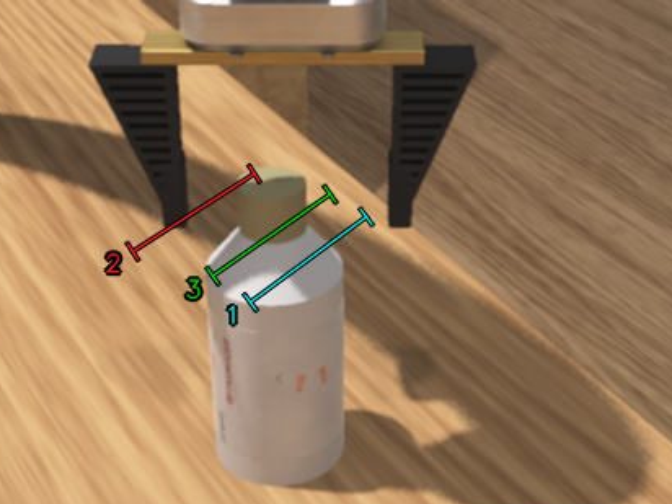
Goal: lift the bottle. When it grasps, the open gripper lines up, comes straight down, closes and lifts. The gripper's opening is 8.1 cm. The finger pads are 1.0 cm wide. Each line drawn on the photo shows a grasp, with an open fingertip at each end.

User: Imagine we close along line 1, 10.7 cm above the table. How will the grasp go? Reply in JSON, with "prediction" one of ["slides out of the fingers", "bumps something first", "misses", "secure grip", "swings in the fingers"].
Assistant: {"prediction": "slides out of the fingers"}
